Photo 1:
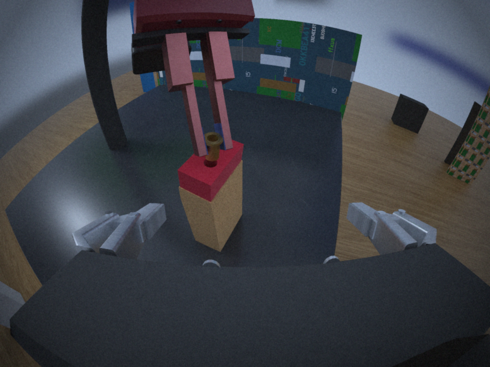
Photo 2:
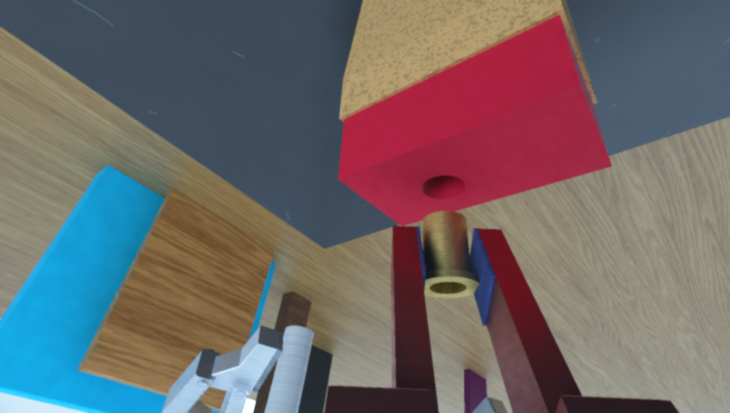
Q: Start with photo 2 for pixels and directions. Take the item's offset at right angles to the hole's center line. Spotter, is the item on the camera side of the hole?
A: No
